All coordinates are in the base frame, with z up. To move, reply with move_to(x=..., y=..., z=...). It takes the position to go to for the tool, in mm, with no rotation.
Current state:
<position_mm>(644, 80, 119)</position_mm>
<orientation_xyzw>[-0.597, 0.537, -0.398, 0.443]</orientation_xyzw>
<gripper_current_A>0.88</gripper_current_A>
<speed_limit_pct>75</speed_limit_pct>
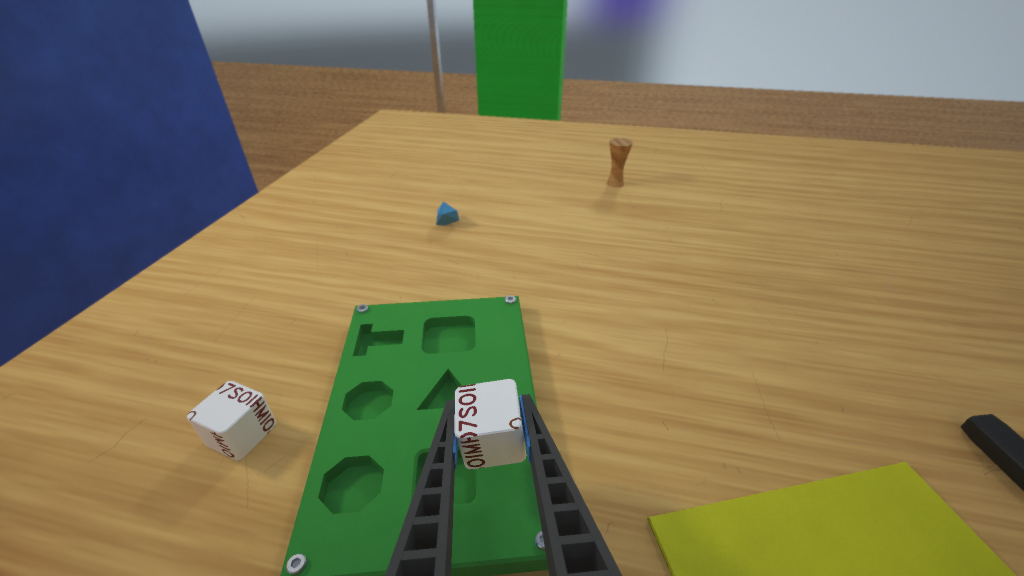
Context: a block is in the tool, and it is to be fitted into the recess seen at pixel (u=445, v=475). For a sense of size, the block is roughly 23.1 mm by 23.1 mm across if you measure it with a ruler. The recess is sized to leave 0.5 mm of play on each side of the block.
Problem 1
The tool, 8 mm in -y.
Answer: move_to(x=644, y=72, z=119)
